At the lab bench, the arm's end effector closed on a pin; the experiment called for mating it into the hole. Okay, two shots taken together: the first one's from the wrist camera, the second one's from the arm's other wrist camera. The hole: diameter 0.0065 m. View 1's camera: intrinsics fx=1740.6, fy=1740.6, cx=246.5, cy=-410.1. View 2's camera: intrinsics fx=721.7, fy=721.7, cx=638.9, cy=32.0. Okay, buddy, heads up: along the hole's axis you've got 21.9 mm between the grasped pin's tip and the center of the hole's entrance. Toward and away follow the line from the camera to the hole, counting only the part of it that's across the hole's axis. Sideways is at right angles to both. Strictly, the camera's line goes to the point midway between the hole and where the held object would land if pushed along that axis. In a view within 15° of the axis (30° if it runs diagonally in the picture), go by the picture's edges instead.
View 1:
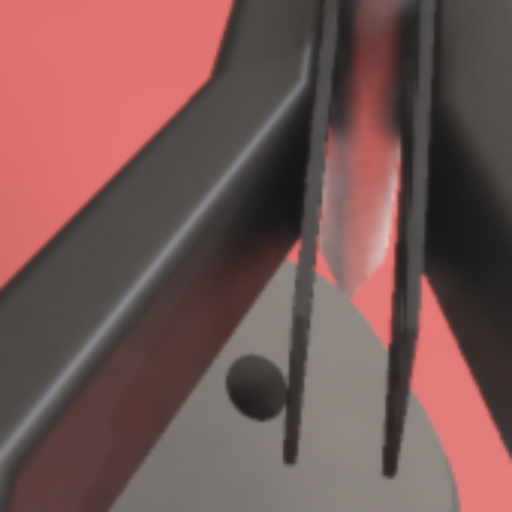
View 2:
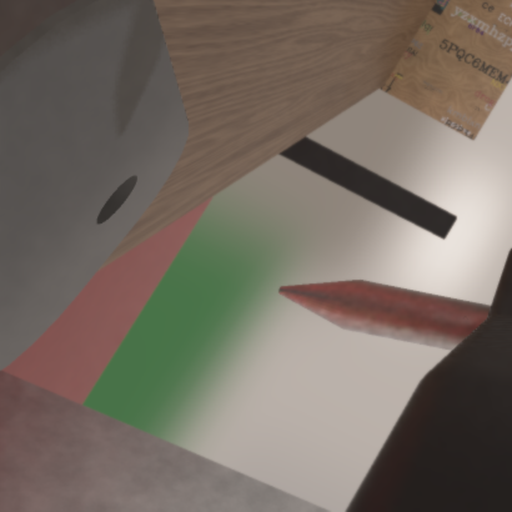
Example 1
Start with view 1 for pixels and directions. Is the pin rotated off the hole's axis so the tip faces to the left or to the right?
right
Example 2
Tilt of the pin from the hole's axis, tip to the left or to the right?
right
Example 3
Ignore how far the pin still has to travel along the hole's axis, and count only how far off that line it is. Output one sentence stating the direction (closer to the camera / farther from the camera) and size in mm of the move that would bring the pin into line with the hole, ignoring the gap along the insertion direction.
Move it 1 mm farther from the camera.
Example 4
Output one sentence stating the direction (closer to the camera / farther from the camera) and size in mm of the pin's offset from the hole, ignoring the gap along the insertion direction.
The pin is 1 mm closer to the camera.
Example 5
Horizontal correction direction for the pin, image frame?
left
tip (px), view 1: (347, 295)
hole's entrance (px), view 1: (256, 387)
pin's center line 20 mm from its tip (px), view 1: (360, 172)
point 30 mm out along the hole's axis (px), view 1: (379, 237)
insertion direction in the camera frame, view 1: [-0.36, 0.71, 0.60]
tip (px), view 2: (280, 289)
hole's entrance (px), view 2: (117, 199)
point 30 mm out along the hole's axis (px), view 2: (344, 309)
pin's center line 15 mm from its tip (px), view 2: (399, 313)
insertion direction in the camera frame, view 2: [-0.84, -0.51, -0.18]
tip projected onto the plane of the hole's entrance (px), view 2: (109, 207)
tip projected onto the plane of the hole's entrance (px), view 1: (259, 400)
